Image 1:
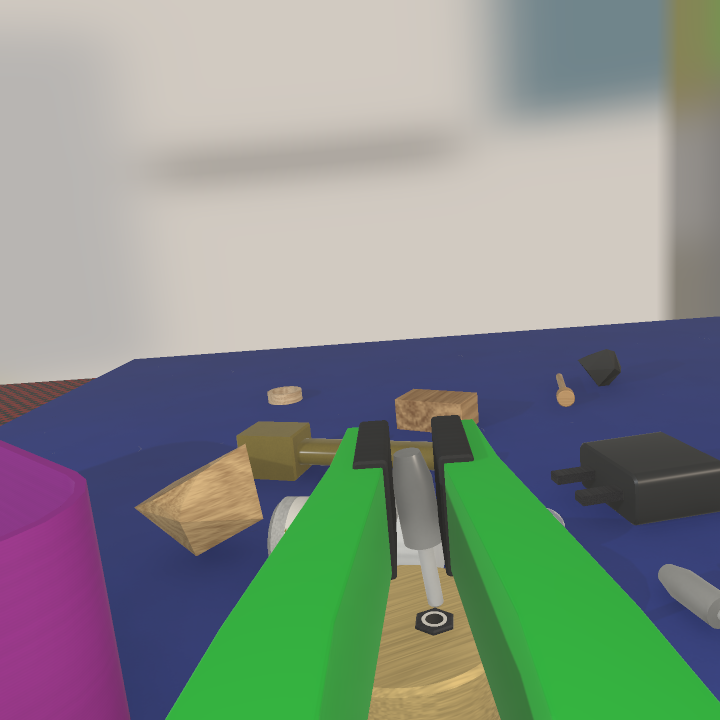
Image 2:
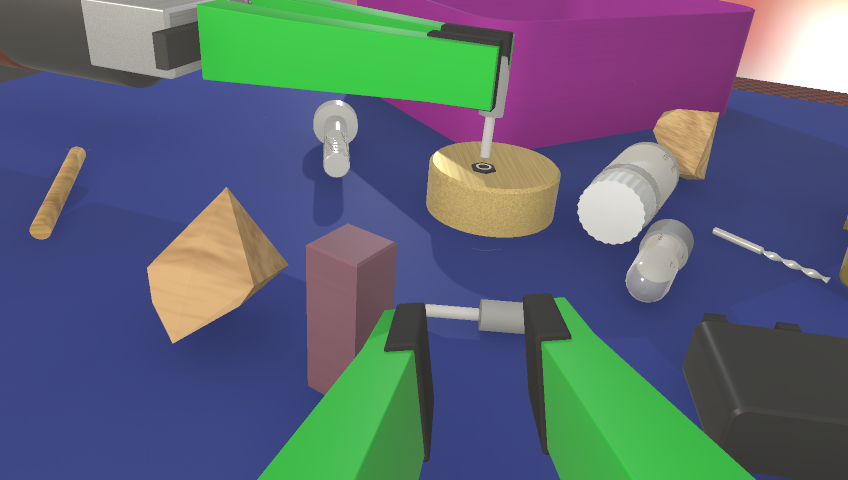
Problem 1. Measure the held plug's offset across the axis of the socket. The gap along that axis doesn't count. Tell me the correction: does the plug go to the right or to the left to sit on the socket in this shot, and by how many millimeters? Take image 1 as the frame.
To the left, 1 millimeter

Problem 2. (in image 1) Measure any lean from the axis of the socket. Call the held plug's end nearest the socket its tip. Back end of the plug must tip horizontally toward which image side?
Right

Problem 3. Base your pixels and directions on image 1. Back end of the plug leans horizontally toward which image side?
Left
